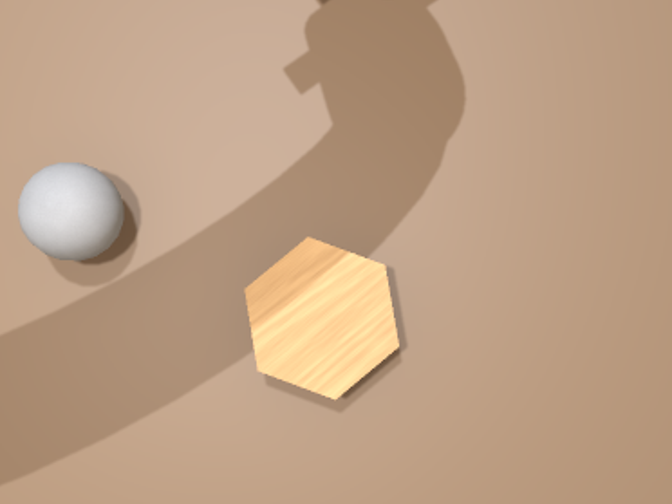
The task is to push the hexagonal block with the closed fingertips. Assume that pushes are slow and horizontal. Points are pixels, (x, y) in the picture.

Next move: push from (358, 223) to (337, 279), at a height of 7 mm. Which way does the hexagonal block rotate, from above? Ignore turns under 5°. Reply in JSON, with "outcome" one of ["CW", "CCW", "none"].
{"outcome": "none"}
